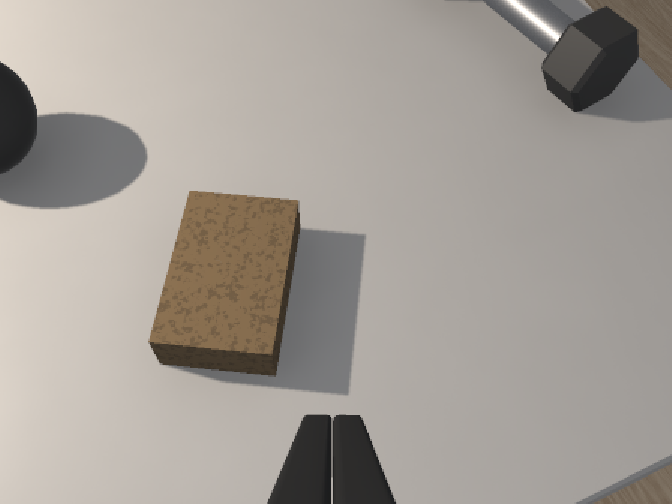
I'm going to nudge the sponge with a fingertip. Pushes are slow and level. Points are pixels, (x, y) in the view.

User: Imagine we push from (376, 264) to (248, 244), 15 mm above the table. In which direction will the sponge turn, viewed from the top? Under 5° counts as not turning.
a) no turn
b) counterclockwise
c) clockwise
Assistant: b
